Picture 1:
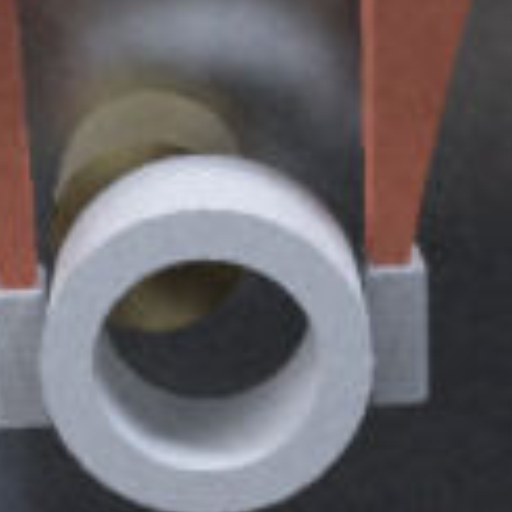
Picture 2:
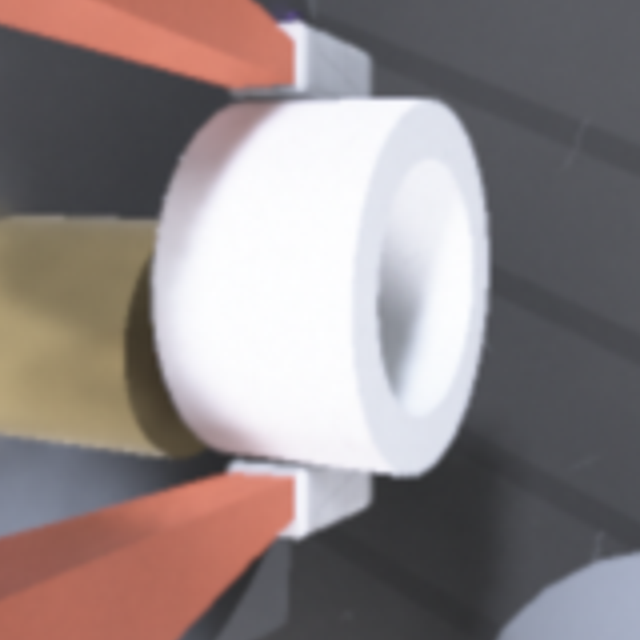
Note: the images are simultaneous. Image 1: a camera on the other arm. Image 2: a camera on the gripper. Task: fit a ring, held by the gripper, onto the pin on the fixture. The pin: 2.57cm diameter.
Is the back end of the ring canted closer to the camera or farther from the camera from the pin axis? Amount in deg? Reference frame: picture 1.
0.0 degrees
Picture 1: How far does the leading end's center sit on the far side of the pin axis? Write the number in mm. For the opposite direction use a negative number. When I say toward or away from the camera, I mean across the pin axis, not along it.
8
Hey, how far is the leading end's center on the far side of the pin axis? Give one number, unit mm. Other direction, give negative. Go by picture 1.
8
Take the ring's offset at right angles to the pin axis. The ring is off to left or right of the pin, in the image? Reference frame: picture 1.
Right
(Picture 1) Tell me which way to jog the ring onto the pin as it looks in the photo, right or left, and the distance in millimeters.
Left, 8 millimeters
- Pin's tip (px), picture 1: (149, 237)
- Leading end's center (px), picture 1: (206, 302)
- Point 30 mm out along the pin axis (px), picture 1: (143, 323)
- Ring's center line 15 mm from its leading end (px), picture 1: (206, 345)
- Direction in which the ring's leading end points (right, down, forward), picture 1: [-0.01, -0.40, 0.92]
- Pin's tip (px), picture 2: (193, 339)
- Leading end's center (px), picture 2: (250, 277)
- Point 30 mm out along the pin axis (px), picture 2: (452, 362)
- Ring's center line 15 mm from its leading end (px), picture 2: (370, 284)
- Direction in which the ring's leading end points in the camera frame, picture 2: [-0.91, -0.05, 0.41]
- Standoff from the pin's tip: 2 mm
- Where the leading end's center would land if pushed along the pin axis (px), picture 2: (235, 276)
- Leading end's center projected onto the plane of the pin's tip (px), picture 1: (206, 296)
